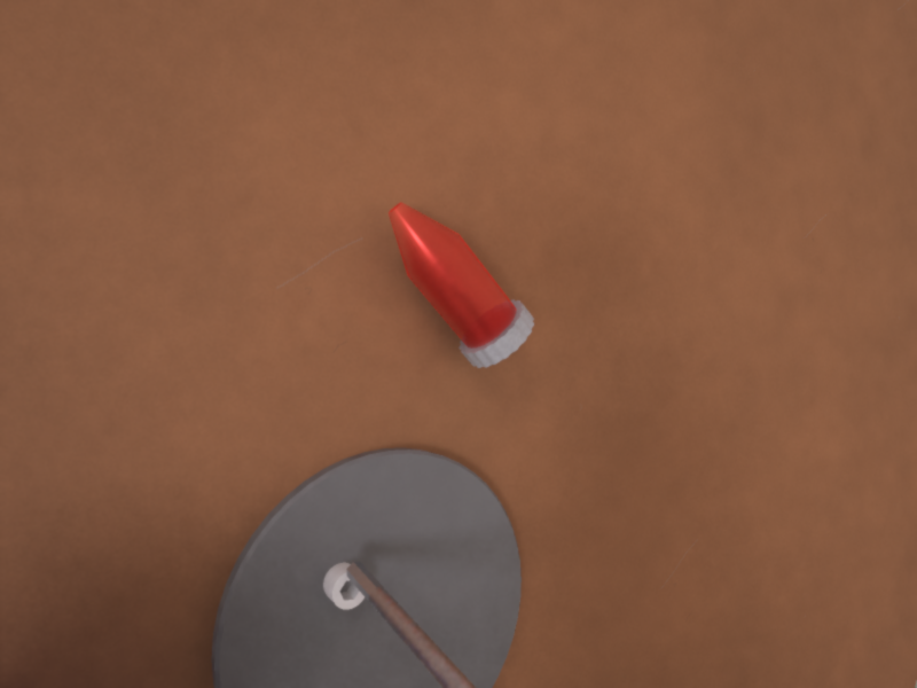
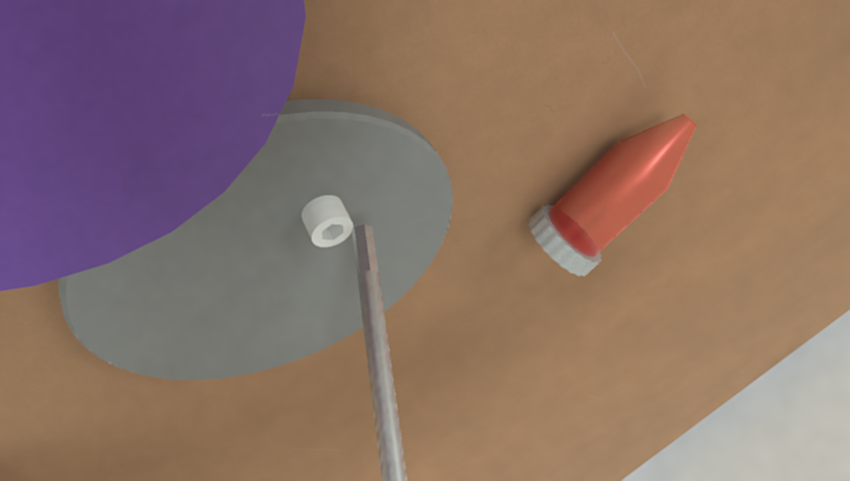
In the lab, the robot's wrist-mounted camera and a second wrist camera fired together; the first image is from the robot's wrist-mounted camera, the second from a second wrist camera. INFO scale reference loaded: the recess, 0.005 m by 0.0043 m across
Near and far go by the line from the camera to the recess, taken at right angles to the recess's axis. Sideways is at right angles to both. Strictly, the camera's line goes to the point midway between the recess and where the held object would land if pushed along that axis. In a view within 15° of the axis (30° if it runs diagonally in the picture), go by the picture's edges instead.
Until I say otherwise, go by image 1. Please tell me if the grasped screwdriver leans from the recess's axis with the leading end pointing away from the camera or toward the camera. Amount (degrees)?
18° toward
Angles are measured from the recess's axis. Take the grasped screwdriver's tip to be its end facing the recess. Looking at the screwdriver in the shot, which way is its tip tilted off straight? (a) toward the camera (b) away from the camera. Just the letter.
a
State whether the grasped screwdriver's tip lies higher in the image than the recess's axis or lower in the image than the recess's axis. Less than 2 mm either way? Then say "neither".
higher
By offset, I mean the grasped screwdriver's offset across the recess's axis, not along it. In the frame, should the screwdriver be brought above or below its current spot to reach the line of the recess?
Below
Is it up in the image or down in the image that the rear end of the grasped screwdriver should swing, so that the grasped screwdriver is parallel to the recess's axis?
up
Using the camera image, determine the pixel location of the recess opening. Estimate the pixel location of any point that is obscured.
[350, 590]
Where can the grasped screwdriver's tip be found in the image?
[353, 568]
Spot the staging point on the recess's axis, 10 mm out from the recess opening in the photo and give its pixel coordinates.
[368, 607]
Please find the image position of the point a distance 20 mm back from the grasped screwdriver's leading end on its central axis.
[403, 625]
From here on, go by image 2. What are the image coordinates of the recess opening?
[332, 232]
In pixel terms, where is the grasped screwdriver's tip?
[361, 228]
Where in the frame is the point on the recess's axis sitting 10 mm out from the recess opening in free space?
[351, 271]
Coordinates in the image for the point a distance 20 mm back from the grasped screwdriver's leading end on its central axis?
[374, 325]
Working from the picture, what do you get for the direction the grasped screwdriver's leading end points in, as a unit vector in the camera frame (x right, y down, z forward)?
[-0.15, -0.88, 0.45]
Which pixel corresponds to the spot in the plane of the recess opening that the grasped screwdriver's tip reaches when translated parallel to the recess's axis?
[358, 221]
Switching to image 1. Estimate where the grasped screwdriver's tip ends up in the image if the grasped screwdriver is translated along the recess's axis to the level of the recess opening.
[350, 565]
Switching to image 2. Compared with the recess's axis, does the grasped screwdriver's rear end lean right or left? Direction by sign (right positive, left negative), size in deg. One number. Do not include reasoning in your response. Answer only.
-17
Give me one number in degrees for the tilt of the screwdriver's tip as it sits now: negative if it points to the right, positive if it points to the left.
-17°
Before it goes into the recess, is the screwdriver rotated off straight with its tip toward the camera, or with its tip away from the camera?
It's rotated with its tip toward the camera.
